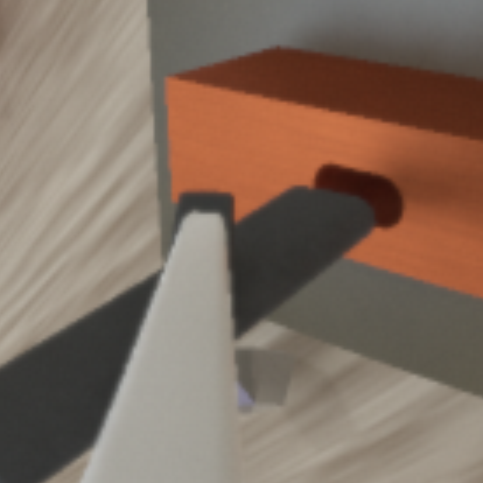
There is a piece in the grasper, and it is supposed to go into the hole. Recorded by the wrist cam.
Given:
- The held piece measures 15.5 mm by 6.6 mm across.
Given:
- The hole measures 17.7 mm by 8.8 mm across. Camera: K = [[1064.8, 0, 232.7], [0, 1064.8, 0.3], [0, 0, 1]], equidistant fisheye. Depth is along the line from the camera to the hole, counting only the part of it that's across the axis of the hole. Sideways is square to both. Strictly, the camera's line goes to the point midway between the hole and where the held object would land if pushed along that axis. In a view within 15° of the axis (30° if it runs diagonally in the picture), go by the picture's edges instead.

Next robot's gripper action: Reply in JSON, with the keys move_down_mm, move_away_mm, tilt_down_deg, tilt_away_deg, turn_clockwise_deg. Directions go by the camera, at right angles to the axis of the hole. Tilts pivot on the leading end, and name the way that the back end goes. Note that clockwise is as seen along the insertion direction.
{"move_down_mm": -0.3, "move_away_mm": 2.7, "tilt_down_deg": -6, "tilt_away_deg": 7, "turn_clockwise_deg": -2}

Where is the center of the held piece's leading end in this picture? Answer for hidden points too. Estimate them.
[328, 211]

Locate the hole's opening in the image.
[357, 195]

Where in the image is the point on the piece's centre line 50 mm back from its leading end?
[109, 363]

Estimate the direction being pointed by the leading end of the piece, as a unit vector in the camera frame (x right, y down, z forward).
[0.56, -0.19, 0.81]

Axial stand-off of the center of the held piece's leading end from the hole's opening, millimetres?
10.2 mm

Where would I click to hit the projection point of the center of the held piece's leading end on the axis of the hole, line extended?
[315, 215]

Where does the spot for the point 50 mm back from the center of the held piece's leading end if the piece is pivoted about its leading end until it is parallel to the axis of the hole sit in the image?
[57, 332]

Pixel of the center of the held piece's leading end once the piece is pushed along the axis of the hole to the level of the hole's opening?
[369, 191]

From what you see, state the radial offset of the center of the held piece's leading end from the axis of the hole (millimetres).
2.7 mm
